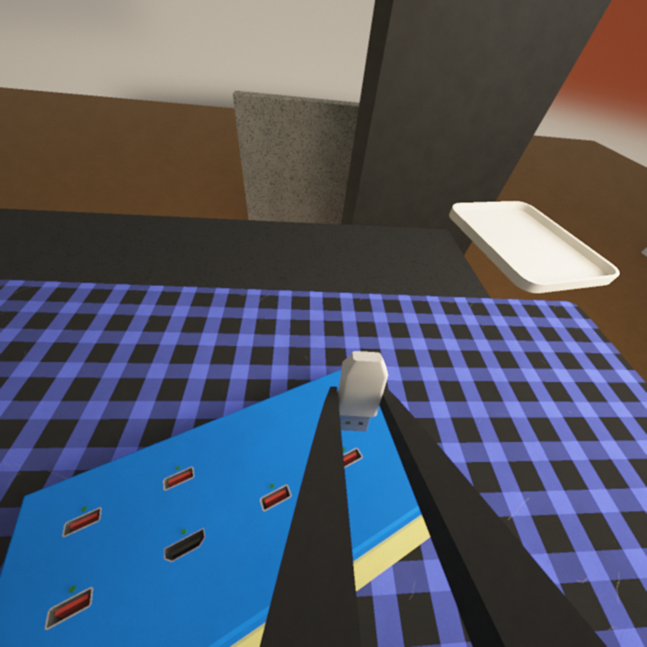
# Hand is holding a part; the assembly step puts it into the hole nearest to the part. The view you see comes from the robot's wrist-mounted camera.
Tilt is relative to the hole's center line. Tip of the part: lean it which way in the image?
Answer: Right
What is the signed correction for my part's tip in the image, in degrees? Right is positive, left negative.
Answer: 4.0°
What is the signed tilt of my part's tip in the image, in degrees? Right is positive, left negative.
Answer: -4.0°
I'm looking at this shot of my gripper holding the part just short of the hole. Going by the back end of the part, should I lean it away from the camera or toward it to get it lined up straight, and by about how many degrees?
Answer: Toward the camera, 5.1°
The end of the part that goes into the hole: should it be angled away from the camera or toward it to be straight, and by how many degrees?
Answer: Away from the camera, 5.1°
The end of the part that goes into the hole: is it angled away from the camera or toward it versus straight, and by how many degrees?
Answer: Toward the camera, 5.1°
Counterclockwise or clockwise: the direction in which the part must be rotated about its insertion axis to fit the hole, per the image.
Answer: counterclockwise
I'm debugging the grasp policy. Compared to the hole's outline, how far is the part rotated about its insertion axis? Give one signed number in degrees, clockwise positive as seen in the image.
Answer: 27.4°
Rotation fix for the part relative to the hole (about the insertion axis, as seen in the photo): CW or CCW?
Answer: CCW
